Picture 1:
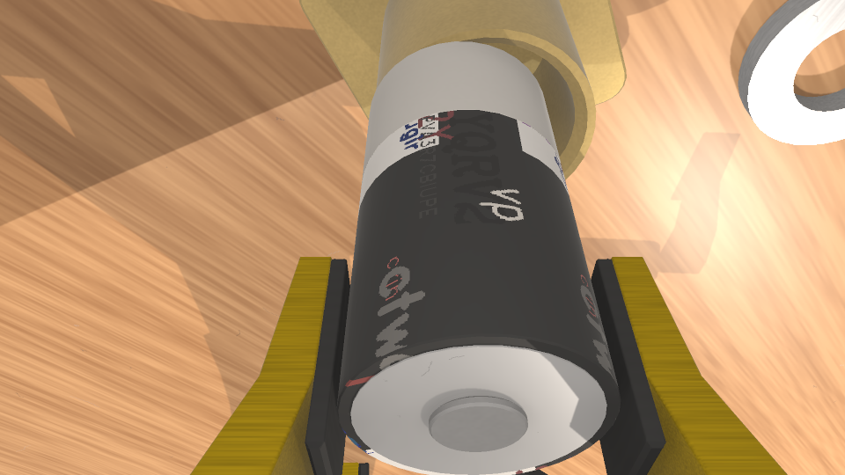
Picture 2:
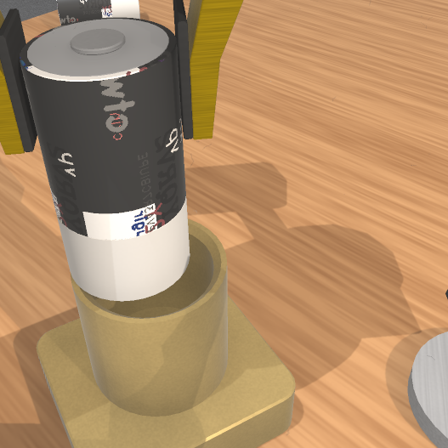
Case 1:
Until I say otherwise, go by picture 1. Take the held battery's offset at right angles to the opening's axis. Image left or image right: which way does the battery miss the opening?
Image left
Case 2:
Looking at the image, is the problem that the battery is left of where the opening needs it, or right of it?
It's left of it.
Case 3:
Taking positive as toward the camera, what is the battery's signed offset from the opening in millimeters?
+3.3 mm
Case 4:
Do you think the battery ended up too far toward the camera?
Yes
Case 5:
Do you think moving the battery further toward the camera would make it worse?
Yes
